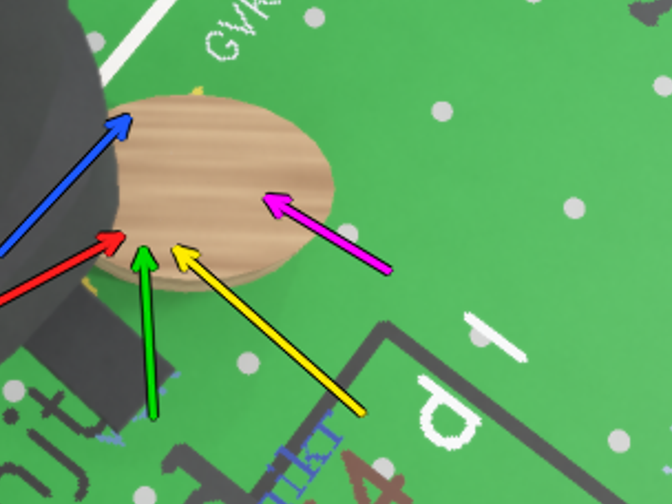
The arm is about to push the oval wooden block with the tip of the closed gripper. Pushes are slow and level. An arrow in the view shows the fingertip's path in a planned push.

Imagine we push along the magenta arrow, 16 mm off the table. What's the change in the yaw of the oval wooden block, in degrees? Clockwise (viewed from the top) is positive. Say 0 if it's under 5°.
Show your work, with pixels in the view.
The push goes from (388, 270) to (268, 198).
In the view, it goes mostly left.
The center of mass is at (188, 198).
The push's line passes above the center of mass.
Pushing left, above the center of mass, turns it counterclockwise.
Answer: -9
